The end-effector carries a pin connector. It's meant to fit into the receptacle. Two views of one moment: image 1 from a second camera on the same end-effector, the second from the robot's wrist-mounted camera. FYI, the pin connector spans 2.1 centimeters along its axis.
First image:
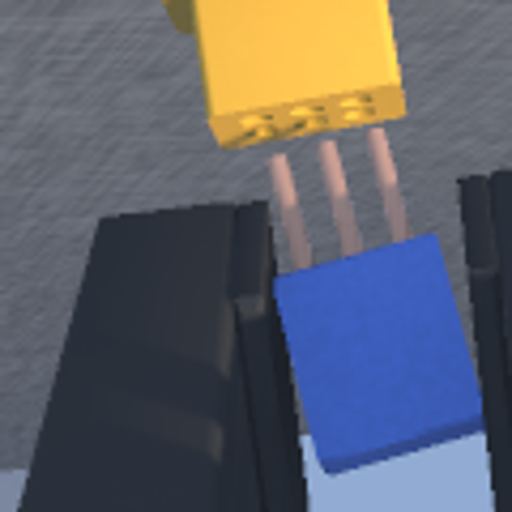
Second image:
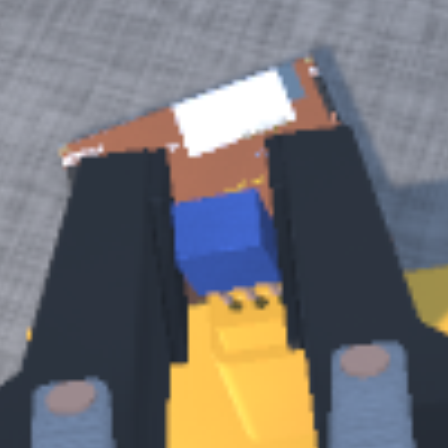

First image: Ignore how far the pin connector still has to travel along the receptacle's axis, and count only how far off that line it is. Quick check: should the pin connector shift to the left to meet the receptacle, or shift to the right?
It should shift to the left.
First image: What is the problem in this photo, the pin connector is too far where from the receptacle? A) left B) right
B
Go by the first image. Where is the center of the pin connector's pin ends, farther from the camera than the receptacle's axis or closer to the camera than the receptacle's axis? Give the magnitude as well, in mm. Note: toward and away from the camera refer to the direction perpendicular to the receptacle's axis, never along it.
0.3 mm closer
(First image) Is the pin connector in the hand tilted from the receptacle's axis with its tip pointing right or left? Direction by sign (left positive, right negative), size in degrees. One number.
5.4
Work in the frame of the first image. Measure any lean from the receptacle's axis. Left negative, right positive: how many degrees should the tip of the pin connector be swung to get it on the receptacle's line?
5.4°
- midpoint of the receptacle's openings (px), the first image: (309, 116)
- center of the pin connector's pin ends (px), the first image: (326, 149)
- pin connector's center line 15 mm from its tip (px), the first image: (381, 357)
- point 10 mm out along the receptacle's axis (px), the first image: (331, 255)
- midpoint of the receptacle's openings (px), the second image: (259, 288)
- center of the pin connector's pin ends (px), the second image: (251, 284)
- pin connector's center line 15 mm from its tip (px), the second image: (226, 242)
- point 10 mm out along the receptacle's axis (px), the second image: (250, 260)
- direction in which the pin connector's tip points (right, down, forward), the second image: [0.18, 0.56, 0.81]
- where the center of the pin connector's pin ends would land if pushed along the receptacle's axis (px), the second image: (254, 291)
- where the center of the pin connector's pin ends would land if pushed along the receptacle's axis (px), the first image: (320, 113)
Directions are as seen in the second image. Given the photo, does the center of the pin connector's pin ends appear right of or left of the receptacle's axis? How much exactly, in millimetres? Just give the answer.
0.9 mm left
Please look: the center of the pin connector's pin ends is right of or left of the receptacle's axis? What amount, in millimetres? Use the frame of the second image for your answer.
0.9 mm left
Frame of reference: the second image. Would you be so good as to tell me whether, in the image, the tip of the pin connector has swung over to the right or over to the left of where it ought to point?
It has swung 5.2° over to the right.
